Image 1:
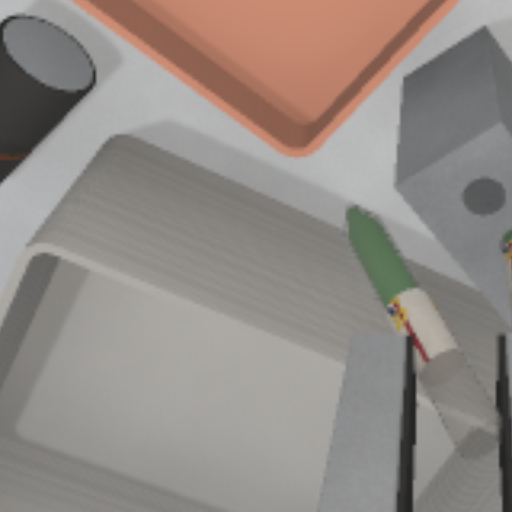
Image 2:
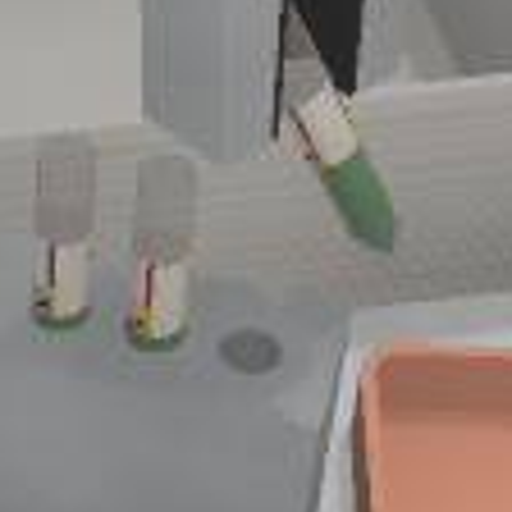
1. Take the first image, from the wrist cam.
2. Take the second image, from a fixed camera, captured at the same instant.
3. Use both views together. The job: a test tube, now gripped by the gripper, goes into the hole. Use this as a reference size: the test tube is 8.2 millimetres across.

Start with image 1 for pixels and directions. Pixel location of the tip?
(350, 207)
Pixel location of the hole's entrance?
(484, 196)
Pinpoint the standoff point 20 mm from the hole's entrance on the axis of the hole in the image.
(490, 255)
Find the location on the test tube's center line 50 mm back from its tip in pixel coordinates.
(463, 404)
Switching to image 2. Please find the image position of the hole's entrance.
(250, 351)
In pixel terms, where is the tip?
(389, 251)
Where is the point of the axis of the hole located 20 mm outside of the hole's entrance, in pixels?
(263, 252)
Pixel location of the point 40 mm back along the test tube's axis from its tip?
(304, 93)
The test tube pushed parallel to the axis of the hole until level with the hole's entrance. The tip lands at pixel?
(385, 273)
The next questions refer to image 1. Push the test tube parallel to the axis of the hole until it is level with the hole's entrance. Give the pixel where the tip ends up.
(352, 194)
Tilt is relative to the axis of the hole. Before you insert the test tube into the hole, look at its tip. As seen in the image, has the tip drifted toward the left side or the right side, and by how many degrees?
The left side, 26 degrees
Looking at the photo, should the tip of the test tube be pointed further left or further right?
It should be pointed further right.
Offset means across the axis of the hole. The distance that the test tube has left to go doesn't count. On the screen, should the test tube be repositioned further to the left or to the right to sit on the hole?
It should be repositioned further to the right.
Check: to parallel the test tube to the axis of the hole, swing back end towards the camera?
Yes
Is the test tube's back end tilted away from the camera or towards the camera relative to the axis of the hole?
Away
